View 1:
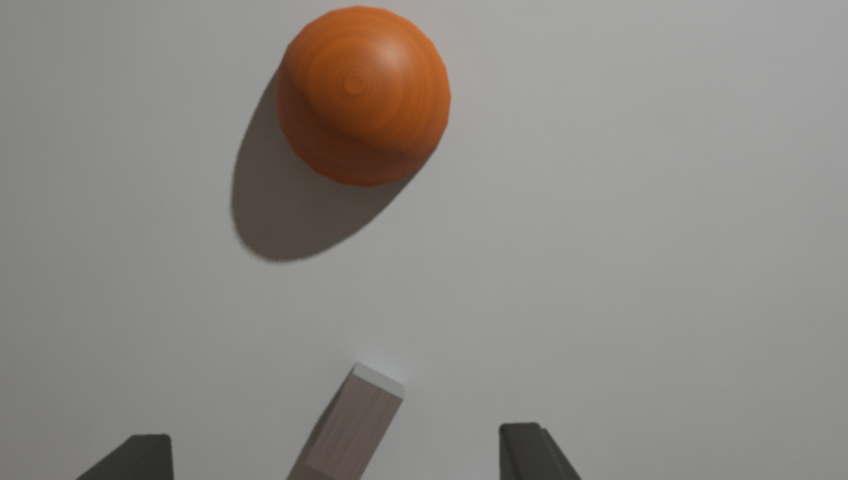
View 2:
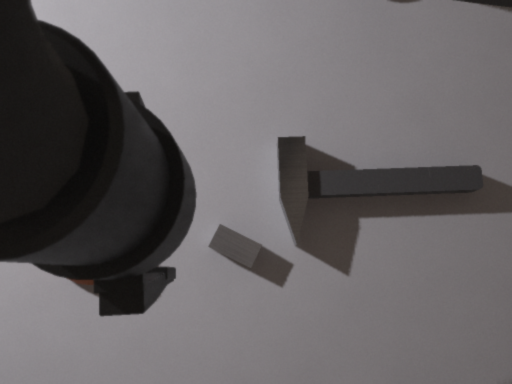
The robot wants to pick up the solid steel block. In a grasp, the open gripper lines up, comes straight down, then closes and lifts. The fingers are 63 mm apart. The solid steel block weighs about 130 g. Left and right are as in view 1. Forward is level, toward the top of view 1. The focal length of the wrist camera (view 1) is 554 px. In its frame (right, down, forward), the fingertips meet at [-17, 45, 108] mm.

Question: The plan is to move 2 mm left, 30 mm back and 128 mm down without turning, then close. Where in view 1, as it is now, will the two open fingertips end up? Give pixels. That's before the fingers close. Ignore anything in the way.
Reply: [304, 387] and [451, 383]

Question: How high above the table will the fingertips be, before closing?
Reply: 8 mm

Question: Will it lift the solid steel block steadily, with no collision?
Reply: Yes.

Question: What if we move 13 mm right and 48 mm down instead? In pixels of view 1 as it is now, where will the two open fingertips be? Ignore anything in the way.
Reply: [295, 387] and [519, 380]

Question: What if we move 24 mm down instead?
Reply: [219, 425] and [484, 417]
